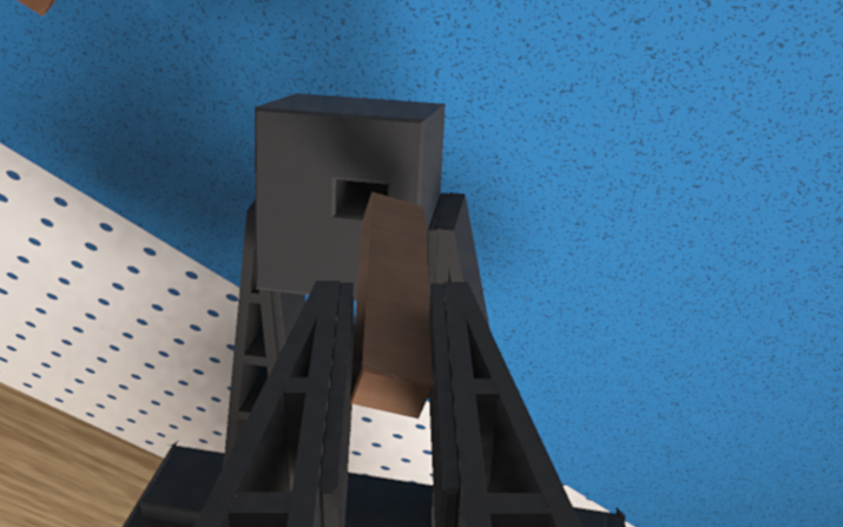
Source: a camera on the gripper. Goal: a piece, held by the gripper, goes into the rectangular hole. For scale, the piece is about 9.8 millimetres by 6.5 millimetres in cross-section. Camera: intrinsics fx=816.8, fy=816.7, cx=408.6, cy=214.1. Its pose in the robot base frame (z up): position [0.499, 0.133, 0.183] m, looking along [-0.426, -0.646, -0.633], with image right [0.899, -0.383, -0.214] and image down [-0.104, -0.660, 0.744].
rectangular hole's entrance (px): [360, 199]
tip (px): [393, 213]
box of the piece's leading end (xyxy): [362, 191, 424, 234]
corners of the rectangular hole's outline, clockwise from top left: [335, 179], [387, 184], [386, 219], [334, 214]
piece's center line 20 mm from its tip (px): [392, 276]
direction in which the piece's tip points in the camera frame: [-0.01, -0.51, 0.86]
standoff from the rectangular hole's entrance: 5.1 mm
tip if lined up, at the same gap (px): [353, 206]
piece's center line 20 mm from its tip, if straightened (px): [366, 244]

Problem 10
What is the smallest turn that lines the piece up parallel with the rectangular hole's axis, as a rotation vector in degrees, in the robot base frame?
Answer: [-18, -5, 7]

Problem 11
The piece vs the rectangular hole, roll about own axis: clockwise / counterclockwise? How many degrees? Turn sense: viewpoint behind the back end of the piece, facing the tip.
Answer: clockwise, 17 degrees

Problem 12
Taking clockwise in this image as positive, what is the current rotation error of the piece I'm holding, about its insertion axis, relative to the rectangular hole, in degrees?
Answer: +17°

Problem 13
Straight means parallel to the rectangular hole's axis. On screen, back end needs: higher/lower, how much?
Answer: Higher, 16°

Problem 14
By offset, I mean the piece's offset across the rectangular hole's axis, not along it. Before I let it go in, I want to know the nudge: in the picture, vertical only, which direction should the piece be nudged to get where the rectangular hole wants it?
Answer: Up

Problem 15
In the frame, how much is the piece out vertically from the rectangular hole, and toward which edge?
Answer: 1.0 mm, toward the bottom edge

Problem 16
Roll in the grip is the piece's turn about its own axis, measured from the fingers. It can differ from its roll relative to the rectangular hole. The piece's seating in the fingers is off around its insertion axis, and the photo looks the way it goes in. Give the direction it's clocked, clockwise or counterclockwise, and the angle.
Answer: clockwise, 17°

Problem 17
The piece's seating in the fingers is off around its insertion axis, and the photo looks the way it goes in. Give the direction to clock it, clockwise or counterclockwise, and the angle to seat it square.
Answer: counterclockwise, 17°

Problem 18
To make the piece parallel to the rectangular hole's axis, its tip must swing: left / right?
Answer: right

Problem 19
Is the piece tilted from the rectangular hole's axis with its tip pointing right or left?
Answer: left

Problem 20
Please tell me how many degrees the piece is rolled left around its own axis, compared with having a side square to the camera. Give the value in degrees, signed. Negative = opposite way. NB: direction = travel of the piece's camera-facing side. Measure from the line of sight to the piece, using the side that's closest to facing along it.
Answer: -17

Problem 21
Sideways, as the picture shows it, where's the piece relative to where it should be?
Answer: Too far right

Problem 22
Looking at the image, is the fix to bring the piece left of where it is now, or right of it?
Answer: The fix is to bring it left.

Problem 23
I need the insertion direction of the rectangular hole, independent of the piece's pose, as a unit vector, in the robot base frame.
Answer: [-0.20, -0.52, -0.83]
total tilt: 20 degrees
